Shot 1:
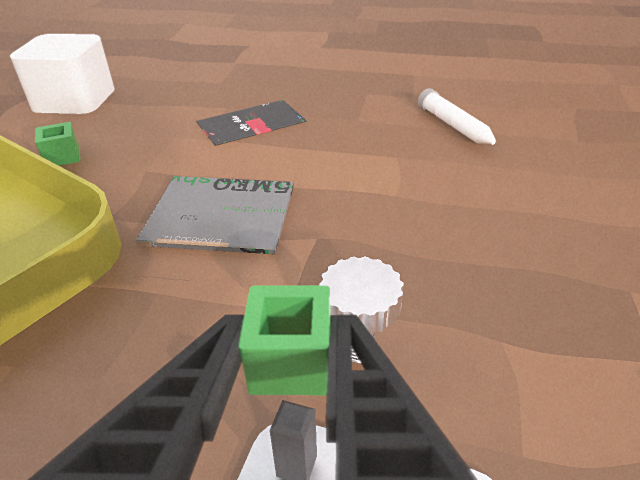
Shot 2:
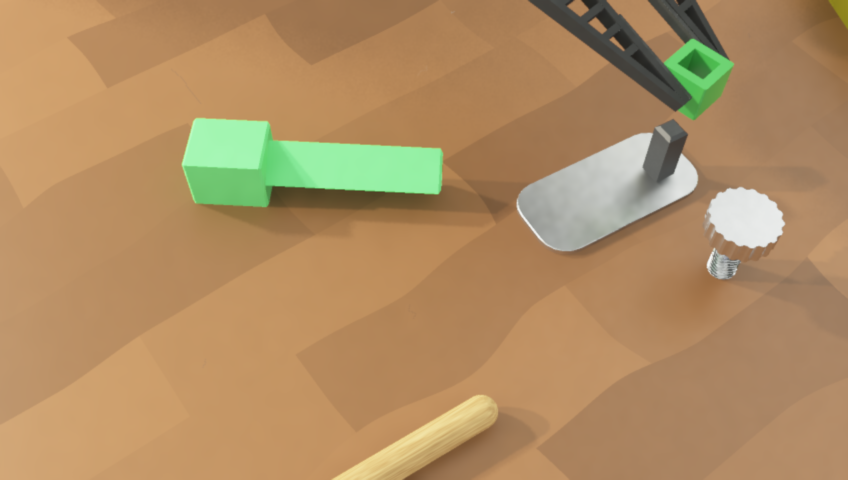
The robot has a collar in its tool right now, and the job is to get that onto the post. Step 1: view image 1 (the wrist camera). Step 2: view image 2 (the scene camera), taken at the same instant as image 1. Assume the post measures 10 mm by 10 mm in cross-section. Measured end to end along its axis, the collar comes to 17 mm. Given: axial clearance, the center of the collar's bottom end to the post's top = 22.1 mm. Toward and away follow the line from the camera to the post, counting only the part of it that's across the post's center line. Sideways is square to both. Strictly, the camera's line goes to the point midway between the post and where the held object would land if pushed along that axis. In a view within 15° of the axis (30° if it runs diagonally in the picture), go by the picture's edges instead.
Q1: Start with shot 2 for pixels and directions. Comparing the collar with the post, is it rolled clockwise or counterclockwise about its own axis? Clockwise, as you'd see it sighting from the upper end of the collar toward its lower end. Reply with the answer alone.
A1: Counterclockwise
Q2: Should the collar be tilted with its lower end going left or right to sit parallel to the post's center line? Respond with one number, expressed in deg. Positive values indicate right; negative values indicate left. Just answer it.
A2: 1
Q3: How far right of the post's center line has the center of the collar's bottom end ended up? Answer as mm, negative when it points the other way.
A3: 1.5
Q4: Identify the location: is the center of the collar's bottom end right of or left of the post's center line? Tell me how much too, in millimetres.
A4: 1.5 mm right
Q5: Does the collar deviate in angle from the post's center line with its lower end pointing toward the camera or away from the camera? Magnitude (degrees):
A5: 0°
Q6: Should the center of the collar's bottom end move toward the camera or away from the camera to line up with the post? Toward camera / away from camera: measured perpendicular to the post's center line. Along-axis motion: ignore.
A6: Away
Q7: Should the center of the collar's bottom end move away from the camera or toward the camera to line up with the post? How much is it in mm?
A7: 1.4 mm away
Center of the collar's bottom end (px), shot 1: [291, 362]
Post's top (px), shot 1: [292, 416]
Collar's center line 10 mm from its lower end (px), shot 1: [288, 336]
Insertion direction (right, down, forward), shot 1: [0.02, 0.77, 0.64]
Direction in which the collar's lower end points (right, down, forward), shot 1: [0.03, 0.78, 0.63]
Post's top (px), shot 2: [672, 128]
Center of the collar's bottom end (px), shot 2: [687, 95]
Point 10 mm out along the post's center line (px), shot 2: [677, 112]
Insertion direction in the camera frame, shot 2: [-0.01, 0.57, 0.82]
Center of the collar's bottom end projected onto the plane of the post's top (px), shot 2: [674, 131]
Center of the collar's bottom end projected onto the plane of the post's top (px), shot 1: [295, 410]
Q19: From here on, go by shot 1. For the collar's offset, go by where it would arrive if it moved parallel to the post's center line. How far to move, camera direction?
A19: 1.7 mm toward the camera.
